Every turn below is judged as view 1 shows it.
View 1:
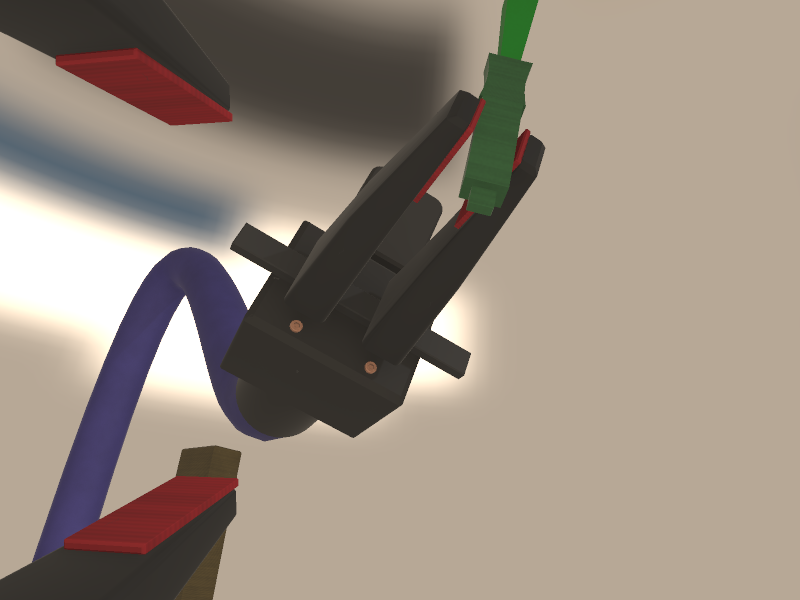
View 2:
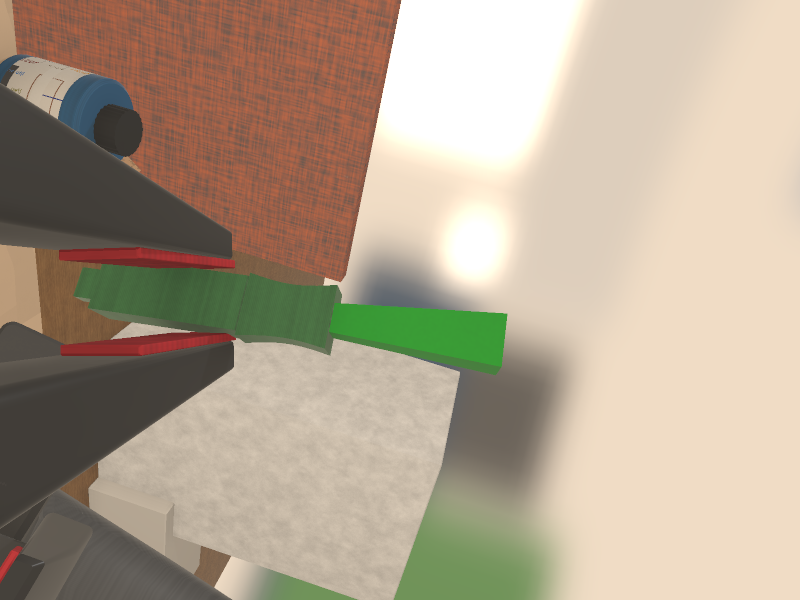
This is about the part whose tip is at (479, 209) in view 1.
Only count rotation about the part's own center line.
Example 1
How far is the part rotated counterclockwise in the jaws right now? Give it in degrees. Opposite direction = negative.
17
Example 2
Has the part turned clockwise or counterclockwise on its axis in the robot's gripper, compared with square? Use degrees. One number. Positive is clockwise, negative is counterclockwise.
-17
